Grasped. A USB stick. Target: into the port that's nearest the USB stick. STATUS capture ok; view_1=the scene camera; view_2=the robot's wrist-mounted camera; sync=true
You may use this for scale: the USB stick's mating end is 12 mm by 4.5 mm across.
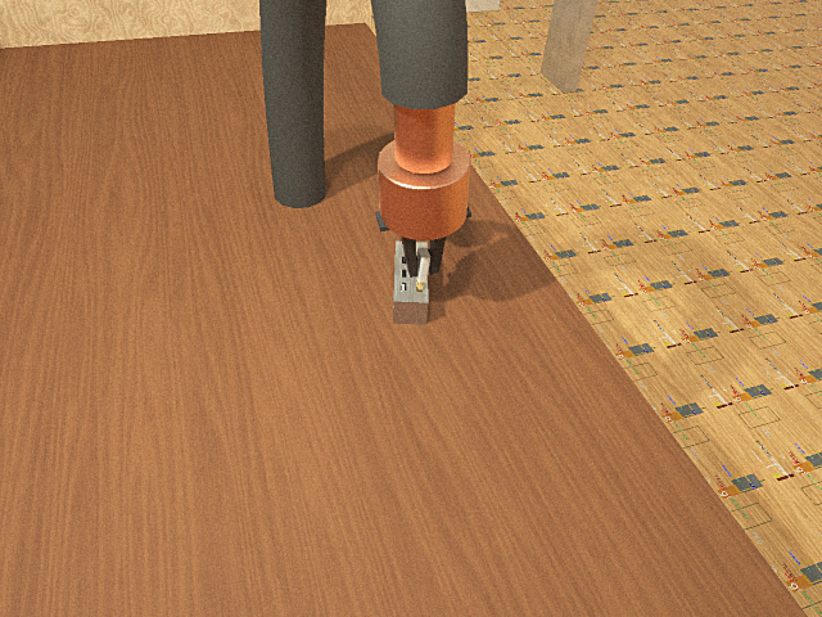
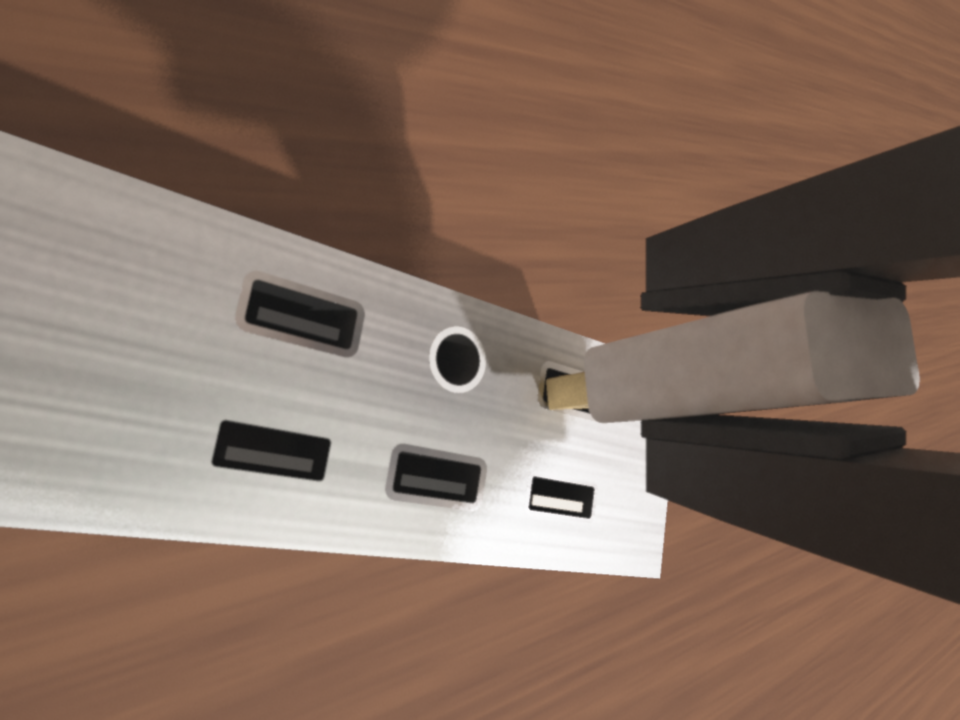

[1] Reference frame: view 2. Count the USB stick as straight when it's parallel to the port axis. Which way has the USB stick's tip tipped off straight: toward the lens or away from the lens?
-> Away from the lens, by 4°.
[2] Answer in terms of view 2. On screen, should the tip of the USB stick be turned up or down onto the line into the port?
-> up
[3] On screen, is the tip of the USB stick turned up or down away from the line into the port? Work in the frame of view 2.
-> down
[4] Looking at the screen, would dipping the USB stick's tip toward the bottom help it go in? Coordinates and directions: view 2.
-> No
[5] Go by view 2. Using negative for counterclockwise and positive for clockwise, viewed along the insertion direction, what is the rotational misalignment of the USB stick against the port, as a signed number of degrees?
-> -14°
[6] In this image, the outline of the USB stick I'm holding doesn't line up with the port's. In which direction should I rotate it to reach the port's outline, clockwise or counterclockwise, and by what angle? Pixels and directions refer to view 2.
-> Clockwise, 14°.
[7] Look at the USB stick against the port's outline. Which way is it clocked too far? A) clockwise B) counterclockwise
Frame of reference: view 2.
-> B
